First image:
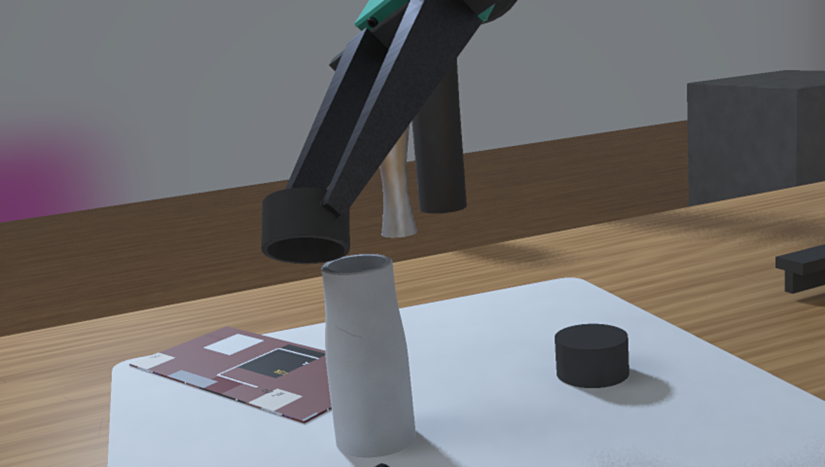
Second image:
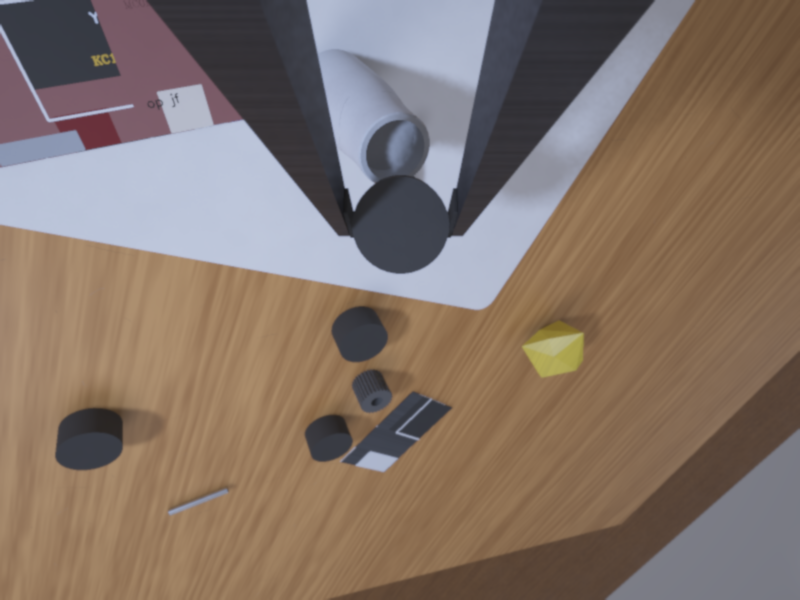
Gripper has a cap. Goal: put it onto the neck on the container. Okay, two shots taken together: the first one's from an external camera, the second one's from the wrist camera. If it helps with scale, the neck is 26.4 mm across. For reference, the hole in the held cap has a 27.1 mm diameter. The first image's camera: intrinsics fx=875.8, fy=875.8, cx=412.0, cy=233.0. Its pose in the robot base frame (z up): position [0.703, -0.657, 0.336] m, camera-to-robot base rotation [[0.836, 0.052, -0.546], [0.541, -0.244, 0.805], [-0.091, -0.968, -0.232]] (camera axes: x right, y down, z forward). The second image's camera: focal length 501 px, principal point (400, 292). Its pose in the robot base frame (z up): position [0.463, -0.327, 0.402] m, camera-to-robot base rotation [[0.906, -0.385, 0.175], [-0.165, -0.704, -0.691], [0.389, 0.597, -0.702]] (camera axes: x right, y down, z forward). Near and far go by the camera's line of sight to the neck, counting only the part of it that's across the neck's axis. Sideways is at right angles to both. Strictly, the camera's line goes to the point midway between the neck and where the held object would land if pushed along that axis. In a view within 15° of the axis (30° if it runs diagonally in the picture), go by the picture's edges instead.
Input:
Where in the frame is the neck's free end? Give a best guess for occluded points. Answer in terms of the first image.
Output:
(356, 263)
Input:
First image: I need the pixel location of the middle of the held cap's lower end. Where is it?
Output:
(305, 250)
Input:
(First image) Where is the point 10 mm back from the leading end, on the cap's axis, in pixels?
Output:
(305, 223)
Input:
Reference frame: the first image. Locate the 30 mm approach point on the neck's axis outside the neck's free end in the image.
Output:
(348, 183)
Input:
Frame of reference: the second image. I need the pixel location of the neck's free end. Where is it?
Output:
(395, 151)
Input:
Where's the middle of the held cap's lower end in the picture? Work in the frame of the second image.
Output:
(400, 219)
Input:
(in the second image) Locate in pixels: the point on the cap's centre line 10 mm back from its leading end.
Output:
(400, 223)
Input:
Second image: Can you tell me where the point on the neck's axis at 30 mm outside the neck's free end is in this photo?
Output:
(434, 191)
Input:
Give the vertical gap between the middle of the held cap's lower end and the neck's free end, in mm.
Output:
10.0 mm
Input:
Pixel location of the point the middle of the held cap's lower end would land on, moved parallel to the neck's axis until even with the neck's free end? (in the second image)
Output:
(390, 206)
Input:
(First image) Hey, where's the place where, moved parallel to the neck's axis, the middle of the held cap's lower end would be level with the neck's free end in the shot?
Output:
(309, 277)
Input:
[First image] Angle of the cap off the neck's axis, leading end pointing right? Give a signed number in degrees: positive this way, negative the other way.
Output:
-6
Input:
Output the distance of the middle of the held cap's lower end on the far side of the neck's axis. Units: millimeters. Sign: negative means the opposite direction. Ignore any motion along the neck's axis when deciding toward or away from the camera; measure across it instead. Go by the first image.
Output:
-11.6
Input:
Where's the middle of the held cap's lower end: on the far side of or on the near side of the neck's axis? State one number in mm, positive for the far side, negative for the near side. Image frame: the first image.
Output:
-11.6
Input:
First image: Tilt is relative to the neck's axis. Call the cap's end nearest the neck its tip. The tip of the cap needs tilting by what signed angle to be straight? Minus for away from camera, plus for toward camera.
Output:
-33°
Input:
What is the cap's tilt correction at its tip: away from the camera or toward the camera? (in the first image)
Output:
The tip needs 33° away from the camera.
